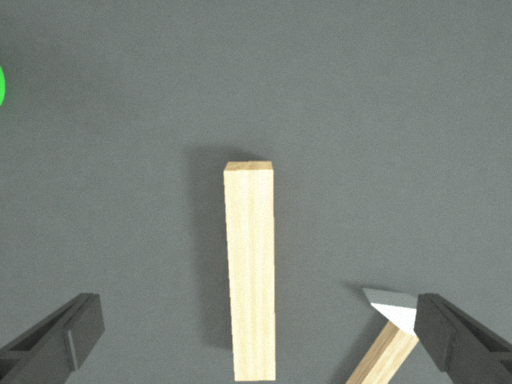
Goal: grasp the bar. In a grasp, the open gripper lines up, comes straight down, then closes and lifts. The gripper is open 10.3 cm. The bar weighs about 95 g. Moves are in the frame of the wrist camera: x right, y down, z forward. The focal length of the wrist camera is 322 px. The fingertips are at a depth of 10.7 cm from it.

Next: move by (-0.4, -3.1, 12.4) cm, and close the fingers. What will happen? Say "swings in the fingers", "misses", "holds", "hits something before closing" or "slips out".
holds
